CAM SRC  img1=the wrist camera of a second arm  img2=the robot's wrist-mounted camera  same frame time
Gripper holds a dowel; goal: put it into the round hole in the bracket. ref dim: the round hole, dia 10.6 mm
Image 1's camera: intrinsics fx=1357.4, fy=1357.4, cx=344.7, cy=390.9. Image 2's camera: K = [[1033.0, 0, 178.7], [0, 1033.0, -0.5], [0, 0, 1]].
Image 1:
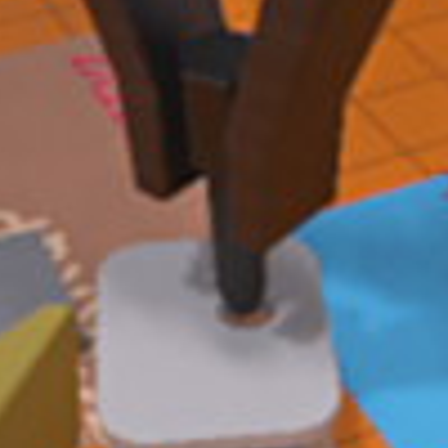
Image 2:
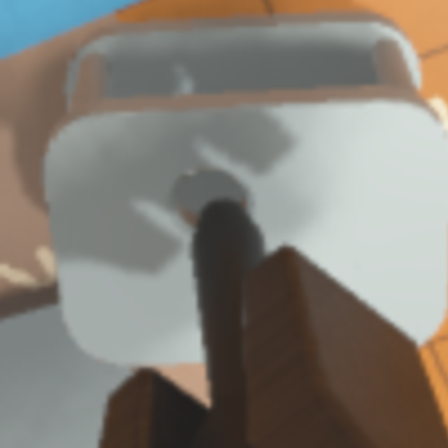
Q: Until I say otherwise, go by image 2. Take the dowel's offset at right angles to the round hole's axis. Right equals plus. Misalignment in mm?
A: 1.7 mm
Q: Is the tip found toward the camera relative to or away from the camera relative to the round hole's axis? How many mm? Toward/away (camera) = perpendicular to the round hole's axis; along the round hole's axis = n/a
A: Away, 0.5 mm
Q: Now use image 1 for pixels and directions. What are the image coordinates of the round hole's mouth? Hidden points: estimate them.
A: (246, 308)
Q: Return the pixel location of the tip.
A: (243, 304)
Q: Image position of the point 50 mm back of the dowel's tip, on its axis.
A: (227, 96)
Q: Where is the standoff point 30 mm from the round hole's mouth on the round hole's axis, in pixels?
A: (240, 183)
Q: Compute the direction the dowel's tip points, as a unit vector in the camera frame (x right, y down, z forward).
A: [0.00, 0.64, 0.77]
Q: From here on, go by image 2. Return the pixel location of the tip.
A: (222, 219)
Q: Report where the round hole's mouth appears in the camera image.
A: (210, 204)
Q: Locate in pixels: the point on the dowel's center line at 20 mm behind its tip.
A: (240, 318)
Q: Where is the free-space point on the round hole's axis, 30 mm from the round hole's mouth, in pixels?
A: (209, 355)
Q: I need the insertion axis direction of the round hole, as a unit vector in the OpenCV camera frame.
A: [0.03, -0.40, 0.92]
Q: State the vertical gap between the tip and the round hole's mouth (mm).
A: 2.7 mm
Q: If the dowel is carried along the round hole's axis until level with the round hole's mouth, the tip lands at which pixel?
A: (222, 207)
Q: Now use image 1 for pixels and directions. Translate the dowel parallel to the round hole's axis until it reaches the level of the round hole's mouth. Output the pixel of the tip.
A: (243, 314)
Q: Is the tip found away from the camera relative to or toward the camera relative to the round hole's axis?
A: Toward
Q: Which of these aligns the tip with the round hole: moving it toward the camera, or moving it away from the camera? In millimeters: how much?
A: Away, 1.7 mm
